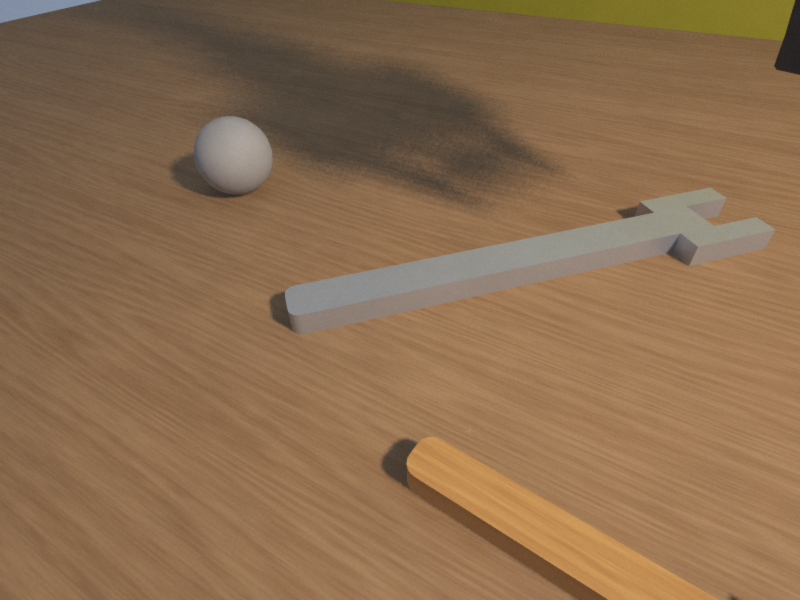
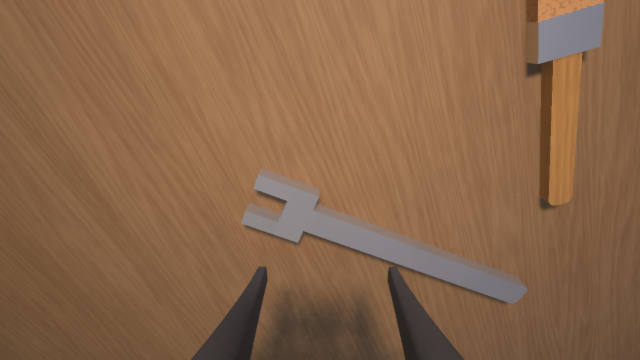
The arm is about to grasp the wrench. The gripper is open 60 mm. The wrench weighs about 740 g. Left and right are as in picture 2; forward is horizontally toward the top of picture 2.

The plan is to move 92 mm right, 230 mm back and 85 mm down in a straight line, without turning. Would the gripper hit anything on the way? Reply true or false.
false
